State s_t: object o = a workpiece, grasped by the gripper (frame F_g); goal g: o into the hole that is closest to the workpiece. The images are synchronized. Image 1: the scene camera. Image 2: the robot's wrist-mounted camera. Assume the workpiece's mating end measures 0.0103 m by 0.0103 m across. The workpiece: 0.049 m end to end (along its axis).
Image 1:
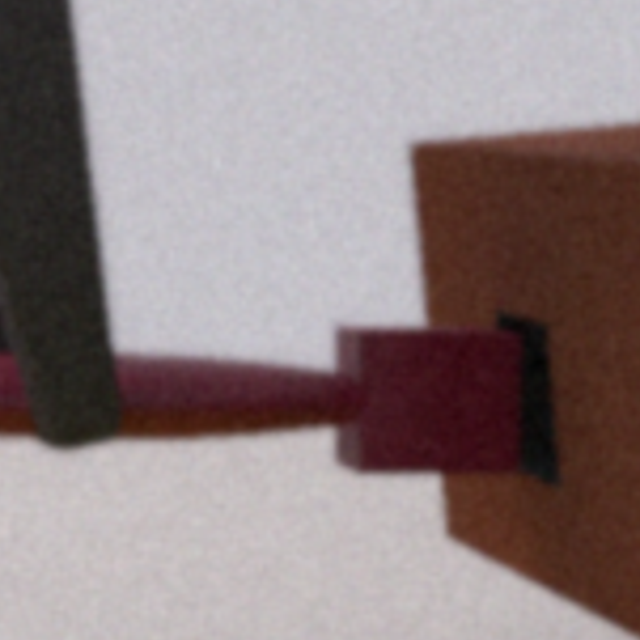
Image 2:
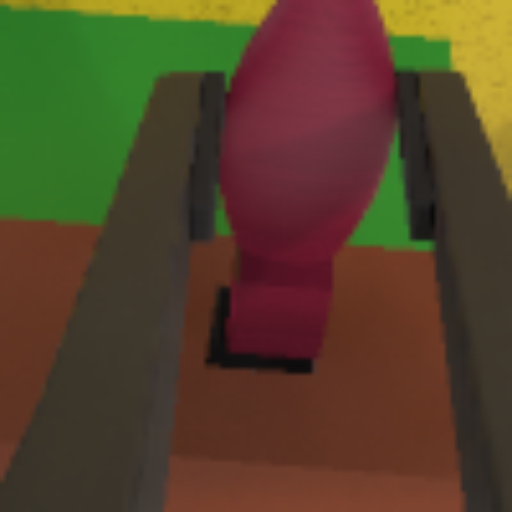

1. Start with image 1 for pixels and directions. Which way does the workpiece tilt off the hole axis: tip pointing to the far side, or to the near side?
Near side
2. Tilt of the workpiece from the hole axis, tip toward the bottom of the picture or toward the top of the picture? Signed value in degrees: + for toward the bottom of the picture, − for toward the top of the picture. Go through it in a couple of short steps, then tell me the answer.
Tip at (504, 399)
30 mm back along its center line: (90, 396)
If it were straight, that would be at (98, 450)
The difference has a component of 54.9 px toward the top of the picture
At about 14.21 px/mm, that's 54.9 / 14.21 = 3.9 mm
Its back end leans asin(3.9 / 30) = 7° that way, so its tip points toward the bottom of the picture
Final answer: +7
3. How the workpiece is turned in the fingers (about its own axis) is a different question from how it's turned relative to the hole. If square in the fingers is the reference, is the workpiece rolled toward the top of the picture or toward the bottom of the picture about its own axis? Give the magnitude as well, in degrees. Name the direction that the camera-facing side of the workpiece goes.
Down, 1°
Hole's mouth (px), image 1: (527, 397)
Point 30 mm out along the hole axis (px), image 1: (122, 448)
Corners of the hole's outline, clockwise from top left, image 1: (496, 312), (546, 325), (560, 486), (510, 465)
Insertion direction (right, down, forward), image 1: [0.91, -0.15, 0.39]
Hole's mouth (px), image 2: (264, 328)
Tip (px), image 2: (274, 318)
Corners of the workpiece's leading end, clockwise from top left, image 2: (233, 279), (316, 287), (316, 359), (228, 351)
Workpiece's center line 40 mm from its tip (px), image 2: (319, 55)
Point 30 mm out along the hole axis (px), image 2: (275, 113)
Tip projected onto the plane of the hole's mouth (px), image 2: (273, 328)
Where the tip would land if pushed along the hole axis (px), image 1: (523, 397)
